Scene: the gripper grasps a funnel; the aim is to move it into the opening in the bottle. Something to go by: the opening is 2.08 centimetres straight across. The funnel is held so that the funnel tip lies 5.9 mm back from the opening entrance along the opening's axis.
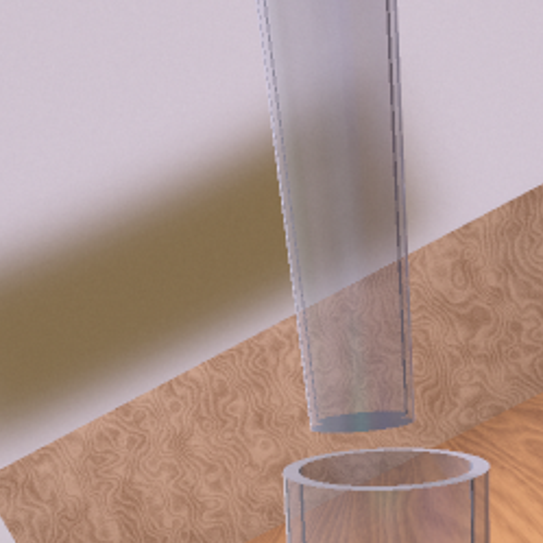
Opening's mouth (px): (385, 466)
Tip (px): (362, 424)
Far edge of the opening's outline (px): (384, 450)
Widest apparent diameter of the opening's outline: 175 px
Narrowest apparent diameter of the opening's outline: 35 px
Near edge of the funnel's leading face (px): (362, 431)
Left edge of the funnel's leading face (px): (310, 428)
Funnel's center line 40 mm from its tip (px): (329, 39)
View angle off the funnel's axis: 83°
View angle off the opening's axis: 78°
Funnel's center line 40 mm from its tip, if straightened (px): (349, 35)
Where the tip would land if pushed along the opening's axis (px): (364, 475)
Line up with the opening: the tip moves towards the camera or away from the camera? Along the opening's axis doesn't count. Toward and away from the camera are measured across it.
Away
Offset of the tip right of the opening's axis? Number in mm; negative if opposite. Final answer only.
-2.5
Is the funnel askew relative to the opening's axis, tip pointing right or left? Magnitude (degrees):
Right, 3°
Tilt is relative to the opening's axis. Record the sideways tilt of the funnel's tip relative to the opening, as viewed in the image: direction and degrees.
Right, 3°
